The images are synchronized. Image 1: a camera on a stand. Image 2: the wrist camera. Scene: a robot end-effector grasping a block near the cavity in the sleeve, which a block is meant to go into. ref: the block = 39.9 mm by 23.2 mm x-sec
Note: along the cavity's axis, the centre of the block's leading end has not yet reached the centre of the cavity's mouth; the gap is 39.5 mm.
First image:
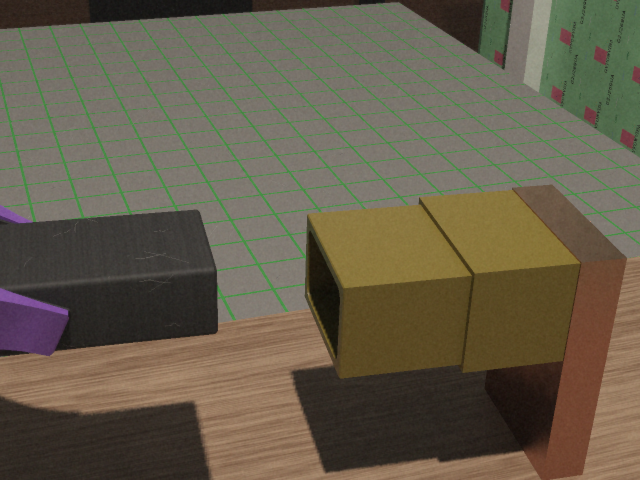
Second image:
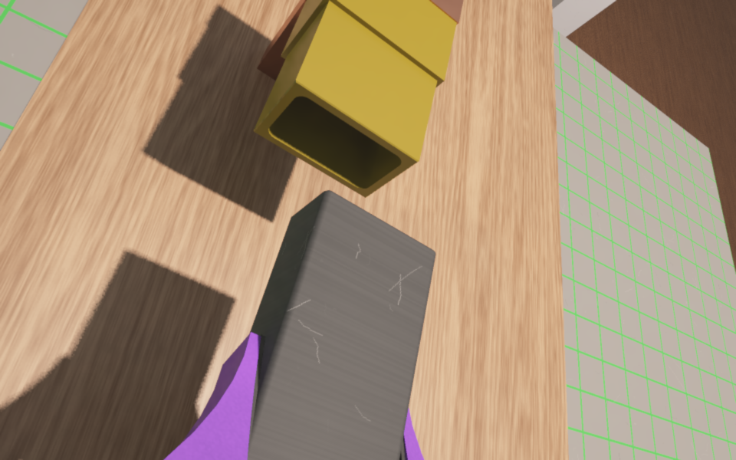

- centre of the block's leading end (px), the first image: (208, 269)
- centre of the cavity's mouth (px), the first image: (322, 292)
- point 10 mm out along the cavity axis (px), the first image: (293, 295)
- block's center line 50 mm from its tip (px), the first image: (41, 284)
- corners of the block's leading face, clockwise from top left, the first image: (199, 210), (217, 269), (218, 332), (201, 268)
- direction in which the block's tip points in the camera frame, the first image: [0.97, -0.08, 0.22]
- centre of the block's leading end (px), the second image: (363, 233)
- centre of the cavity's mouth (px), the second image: (334, 146)
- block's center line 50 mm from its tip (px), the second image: (319, 398)
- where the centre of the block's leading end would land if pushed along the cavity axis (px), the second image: (389, 137)
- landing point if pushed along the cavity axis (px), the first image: (332, 258)
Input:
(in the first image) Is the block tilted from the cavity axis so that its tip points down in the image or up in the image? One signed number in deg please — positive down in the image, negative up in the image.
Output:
-0.1
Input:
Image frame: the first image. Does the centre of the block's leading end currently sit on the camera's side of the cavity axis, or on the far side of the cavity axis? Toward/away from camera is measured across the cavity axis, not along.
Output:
camera's side
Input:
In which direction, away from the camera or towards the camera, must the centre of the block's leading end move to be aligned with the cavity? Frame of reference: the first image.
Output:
away
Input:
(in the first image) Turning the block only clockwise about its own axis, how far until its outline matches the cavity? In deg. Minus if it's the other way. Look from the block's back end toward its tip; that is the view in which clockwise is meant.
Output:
0.0
